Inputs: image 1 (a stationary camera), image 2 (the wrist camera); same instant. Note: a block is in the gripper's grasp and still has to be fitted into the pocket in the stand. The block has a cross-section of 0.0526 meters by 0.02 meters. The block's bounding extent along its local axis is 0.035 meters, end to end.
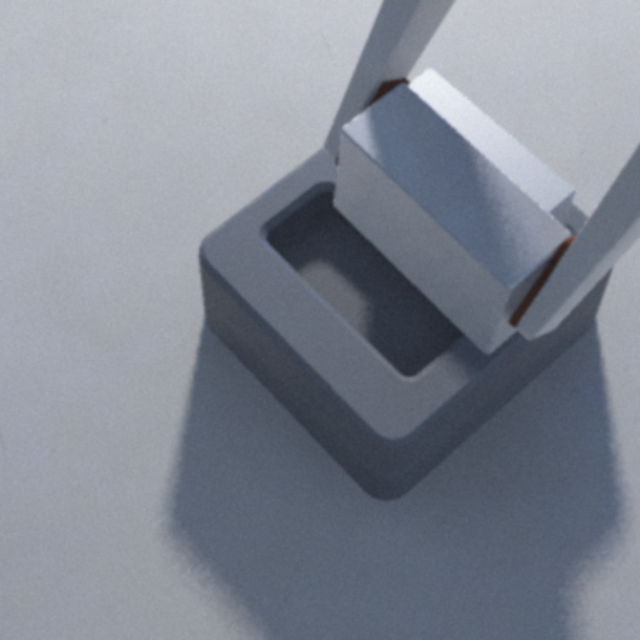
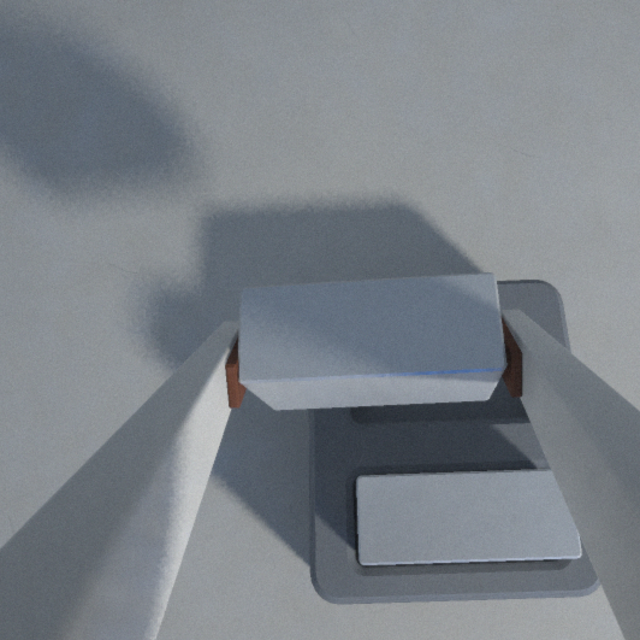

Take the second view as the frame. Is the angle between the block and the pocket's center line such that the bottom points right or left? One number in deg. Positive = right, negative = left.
3
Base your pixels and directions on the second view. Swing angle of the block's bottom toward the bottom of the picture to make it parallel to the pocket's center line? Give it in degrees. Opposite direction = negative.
0
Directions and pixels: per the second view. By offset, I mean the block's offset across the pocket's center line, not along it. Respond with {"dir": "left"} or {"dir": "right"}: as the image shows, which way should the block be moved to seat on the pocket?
{"dir": "right"}
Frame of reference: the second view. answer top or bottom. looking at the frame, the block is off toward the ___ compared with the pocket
bottom
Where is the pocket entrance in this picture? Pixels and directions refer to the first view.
(366, 276)
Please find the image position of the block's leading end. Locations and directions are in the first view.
(437, 253)
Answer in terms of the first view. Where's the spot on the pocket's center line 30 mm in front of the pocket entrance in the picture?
(370, 218)
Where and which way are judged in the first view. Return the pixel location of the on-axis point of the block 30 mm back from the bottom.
(451, 192)
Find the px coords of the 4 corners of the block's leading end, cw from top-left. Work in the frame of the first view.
(334, 204), (390, 160), (543, 304), (487, 354)
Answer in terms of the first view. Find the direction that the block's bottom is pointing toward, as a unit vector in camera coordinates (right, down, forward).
[-0.01, 0.54, 0.84]
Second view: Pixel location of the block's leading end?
(377, 364)
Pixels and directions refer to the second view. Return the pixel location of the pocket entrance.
(444, 377)
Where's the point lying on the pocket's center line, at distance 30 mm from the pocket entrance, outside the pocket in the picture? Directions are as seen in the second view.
(455, 354)
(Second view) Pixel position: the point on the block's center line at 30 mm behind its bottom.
(369, 333)
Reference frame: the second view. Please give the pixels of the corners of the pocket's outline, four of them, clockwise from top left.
(348, 341), (535, 334), (546, 415), (350, 422)
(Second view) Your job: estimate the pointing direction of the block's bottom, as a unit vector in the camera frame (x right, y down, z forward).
[0.09, 0.40, 0.91]
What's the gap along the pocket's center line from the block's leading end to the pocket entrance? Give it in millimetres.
35.4 mm
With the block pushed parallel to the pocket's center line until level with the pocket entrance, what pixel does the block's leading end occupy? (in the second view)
(378, 389)
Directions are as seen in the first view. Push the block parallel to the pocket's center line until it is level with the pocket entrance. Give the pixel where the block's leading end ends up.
(426, 321)
